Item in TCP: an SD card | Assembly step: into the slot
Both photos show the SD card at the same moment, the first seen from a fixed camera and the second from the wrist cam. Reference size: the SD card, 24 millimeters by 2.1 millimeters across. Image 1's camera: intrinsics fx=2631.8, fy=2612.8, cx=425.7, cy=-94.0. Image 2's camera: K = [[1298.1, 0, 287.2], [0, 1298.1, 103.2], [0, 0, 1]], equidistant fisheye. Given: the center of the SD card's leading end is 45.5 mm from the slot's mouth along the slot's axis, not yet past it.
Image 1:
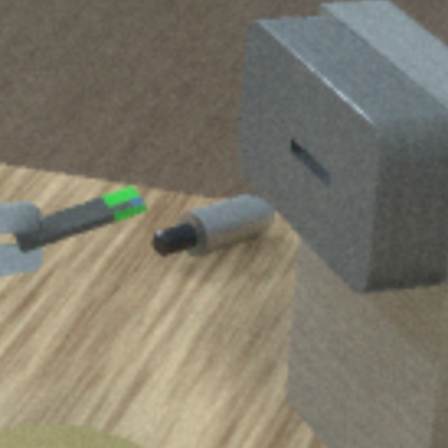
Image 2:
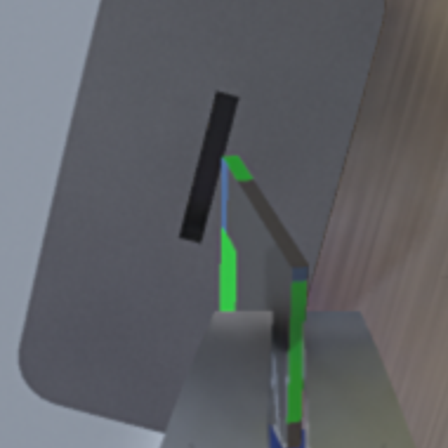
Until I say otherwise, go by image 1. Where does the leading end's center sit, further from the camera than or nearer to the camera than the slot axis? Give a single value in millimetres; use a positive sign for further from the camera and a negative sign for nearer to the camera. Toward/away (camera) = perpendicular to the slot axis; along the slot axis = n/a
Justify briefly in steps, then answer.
Leading end at (140, 198), slot at (310, 162)
Gap along the axis ≈ 45.5 mm
Pushed straight in, it lands at (308, 182)
Its miss has a component of 3.1 px further from the camera
Scale that way ≈ 1.51 px/mm
Offset = 3.1 / 1.51 = 2.1 mm
Final answer: 2.1
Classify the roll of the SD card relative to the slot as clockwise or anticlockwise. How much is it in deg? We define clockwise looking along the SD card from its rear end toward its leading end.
anticlockwise, 15°
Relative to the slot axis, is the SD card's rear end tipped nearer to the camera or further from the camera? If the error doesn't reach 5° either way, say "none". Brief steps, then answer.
If it were straight, the SD card would be seen about 71° from end-on
It's seen about 86° from end-on
Its rear end leans 86 - 71 = 15° further from the camera, so its leading end points nearer to the camera
Final answer: further
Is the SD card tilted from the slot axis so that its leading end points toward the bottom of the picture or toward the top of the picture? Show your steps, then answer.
Leading end at (140, 198)
30 mm back along its center line: (24, 237)
If it were straight, that would be at (23, 208)
The difference has a component of 28.8 px toward the bottom of the picture
At about 4.07 px/mm, that's 28.8 / 4.07 = 7.1 mm
Its rear end leans asin(7.1 / 30) = 14° that way, so its leading end points toward the top of the picture
Final answer: up
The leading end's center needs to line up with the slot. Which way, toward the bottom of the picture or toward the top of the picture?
up
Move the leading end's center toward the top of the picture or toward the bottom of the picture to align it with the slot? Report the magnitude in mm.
up, 5.1 mm
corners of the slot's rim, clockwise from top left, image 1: (291, 137), (330, 174), (329, 189), (290, 151)
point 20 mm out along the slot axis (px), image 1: (237, 169)
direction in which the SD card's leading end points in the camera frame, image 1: [0.93, -0.30, 0.20]
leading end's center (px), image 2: (228, 239)
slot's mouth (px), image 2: (208, 168)
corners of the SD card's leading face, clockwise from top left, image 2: (221, 156), (237, 154), (235, 317), (220, 319)
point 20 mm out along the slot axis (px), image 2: (200, 192)
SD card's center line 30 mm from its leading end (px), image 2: (291, 352)
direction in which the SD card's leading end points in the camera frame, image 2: [-0.27, -0.33, 0.90]
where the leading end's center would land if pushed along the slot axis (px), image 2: (240, 175)
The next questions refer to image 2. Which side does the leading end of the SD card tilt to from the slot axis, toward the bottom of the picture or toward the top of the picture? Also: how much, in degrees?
up, 12°
